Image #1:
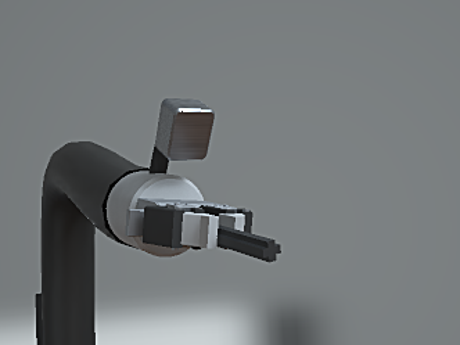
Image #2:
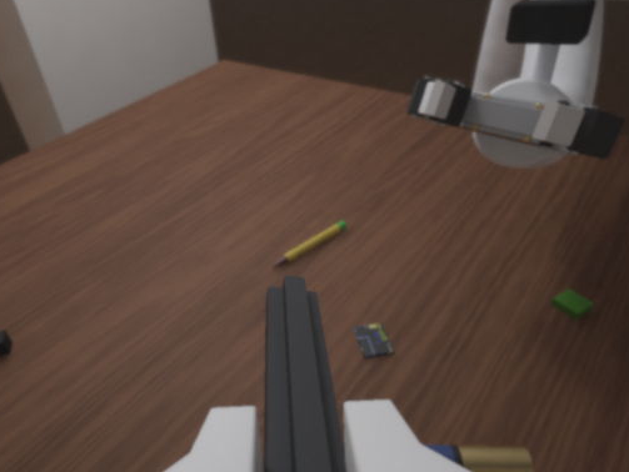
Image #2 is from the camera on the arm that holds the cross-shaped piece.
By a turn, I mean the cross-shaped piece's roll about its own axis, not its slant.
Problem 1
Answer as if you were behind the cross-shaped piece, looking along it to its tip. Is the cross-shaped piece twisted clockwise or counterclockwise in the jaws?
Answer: clockwise
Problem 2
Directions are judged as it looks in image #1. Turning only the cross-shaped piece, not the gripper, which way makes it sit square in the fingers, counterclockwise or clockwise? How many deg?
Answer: clockwise, 12 degrees
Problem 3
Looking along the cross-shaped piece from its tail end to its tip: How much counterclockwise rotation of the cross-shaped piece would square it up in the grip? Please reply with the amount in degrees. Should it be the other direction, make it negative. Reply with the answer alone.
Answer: +12
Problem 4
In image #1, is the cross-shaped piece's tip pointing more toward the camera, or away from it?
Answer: toward
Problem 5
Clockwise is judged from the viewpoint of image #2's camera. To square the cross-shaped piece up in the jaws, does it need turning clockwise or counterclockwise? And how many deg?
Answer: counterclockwise, 12 degrees
